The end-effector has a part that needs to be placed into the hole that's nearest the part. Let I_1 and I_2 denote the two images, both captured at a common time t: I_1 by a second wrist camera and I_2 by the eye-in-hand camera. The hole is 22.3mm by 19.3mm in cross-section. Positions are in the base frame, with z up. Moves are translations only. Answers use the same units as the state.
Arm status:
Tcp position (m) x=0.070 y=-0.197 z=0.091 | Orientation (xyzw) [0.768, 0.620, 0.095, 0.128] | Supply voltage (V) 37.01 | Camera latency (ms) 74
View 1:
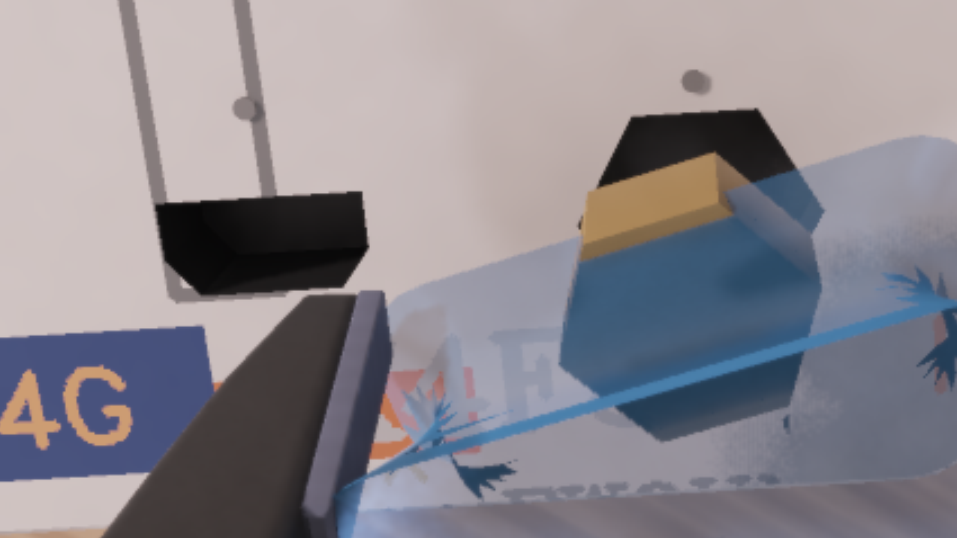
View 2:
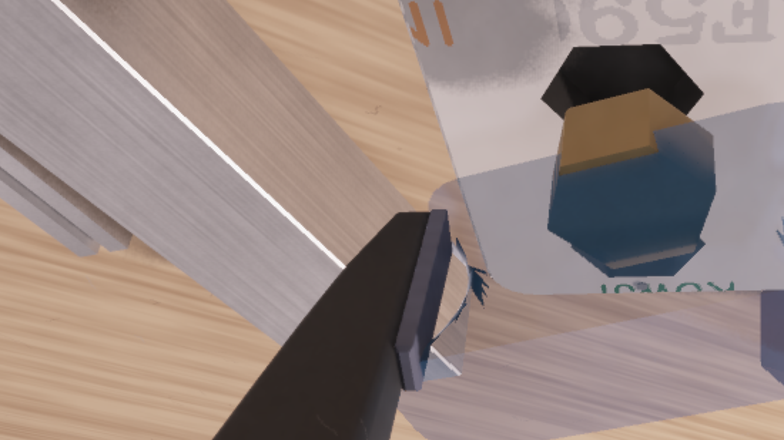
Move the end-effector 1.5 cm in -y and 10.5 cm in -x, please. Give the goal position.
x=-0.035 y=-0.212 z=0.091
